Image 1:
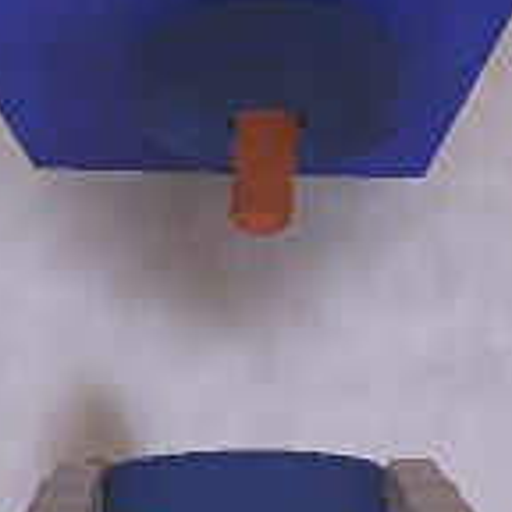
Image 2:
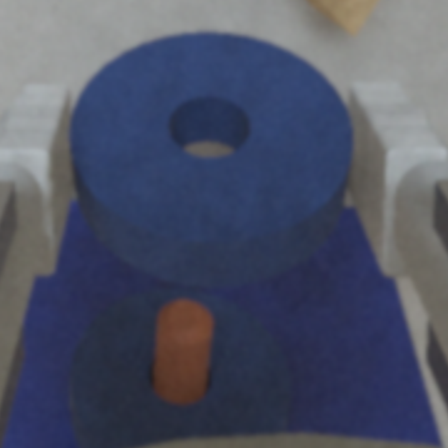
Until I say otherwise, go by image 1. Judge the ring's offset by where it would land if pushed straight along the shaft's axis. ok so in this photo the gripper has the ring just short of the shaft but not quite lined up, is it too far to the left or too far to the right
too far to the left
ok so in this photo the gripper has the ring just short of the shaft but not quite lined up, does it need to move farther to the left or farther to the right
farther to the right
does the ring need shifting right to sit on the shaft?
yes
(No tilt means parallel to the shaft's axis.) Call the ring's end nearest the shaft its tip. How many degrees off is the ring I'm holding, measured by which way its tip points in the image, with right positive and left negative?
-4°
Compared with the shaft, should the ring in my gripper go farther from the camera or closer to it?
It should go farther from the camera.
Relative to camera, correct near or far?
Far
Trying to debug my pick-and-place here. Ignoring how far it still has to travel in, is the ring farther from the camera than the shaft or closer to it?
Closer
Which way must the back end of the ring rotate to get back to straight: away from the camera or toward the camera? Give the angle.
Away from the camera, 7°
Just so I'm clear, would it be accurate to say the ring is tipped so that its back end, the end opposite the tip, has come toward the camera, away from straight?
Yes
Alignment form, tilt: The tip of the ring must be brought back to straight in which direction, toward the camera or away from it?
The tip must be brought back 7° toward the camera.
